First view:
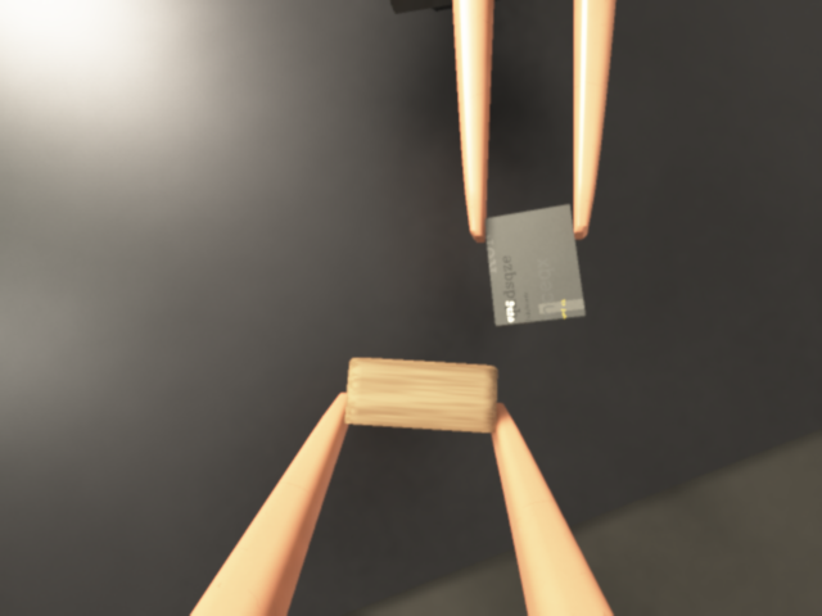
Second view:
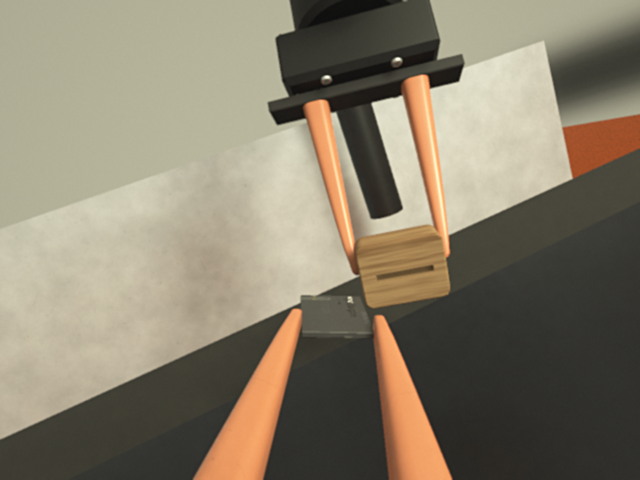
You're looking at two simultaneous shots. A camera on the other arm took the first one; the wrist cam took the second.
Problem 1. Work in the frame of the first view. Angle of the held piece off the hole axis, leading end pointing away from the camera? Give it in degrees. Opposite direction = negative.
1.0
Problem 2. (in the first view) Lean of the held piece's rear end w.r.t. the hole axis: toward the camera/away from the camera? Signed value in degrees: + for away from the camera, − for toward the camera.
-1.0
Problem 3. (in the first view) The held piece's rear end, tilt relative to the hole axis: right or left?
Left
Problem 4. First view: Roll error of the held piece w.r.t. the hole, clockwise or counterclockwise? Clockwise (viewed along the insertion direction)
Clockwise
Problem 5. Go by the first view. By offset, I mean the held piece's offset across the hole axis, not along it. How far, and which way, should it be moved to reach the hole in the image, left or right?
32.0 mm left
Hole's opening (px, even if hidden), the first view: (420, 366)
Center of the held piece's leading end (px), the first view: (539, 321)
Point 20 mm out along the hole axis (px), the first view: (424, 295)
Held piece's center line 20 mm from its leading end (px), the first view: (531, 252)
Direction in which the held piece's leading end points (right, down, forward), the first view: [0.07, 0.98, -0.20]
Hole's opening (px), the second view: (405, 272)
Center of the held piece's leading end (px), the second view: (330, 297)
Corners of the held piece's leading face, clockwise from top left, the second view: (300, 294), (359, 296), (359, 301), (300, 299)
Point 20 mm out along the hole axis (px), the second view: (411, 291)
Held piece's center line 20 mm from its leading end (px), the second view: (334, 319)
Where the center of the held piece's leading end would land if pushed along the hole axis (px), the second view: (331, 284)
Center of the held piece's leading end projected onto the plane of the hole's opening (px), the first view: (539, 373)
